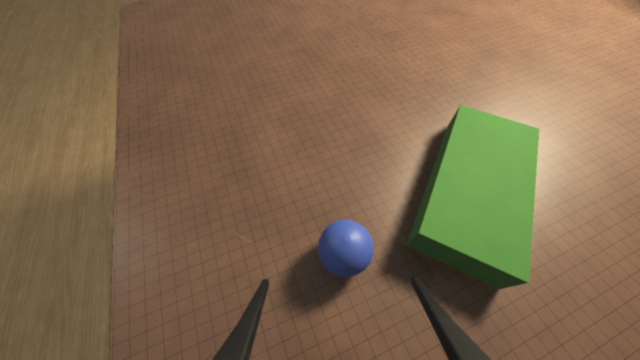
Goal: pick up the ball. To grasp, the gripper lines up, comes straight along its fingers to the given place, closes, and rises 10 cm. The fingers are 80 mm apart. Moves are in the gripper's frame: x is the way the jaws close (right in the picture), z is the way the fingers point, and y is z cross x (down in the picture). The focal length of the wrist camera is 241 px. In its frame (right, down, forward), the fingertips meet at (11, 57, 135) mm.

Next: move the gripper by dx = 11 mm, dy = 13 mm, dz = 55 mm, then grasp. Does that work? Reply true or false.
true

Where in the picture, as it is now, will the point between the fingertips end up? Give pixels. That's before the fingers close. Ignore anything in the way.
(348, 245)

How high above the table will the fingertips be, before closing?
27 mm
